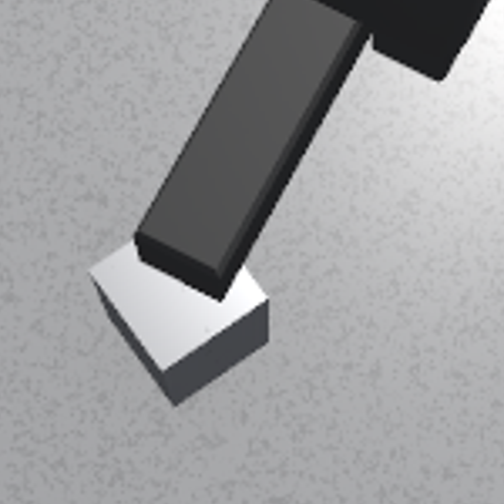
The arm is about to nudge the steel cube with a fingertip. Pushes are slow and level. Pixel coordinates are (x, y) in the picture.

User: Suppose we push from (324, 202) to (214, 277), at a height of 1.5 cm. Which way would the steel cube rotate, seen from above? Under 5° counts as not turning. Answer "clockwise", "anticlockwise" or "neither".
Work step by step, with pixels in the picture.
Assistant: In the picture, it goes mostly left.
The center of mass is at (183, 308). Projected to the push's height, it's at (181, 299).
The push's line passes through the center of mass.
Pushing left, through the center of mass, slides it with almost no turn.
Answer: neither
